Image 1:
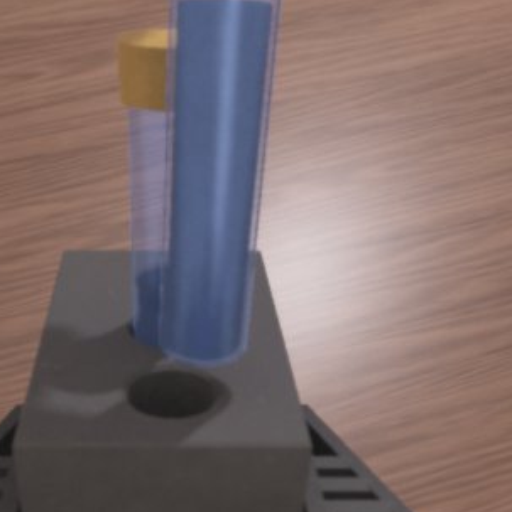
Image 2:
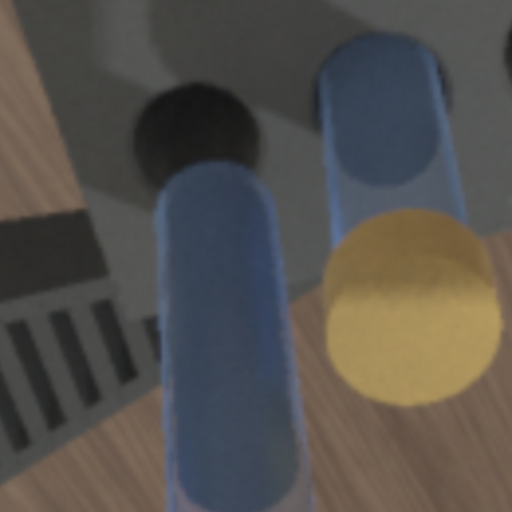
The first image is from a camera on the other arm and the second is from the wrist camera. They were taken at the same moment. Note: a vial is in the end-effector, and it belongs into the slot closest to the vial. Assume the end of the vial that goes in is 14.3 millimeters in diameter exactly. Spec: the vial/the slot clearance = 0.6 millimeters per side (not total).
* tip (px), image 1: [202, 349]
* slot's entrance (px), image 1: [172, 389]
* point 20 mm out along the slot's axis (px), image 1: [173, 281]
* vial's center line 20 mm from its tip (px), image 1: [210, 230]
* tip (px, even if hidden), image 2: [215, 212]
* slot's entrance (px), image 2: [196, 147]
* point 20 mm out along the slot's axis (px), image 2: [194, 231]
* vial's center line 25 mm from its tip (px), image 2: [225, 329]
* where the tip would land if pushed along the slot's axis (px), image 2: [215, 181]
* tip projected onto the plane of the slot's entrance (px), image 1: [201, 386]
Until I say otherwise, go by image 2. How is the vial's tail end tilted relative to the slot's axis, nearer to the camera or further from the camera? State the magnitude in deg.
0.9° further
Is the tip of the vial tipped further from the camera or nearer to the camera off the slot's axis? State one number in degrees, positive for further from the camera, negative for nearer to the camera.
-0.9
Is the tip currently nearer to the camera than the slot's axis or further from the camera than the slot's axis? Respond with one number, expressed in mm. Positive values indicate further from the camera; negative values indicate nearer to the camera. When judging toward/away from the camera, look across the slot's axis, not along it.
+4
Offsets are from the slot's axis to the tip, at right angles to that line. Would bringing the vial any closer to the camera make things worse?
No
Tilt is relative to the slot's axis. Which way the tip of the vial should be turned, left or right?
It should be turned to the right.
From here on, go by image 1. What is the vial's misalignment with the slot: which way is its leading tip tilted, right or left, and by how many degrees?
Left, 1.5 degrees
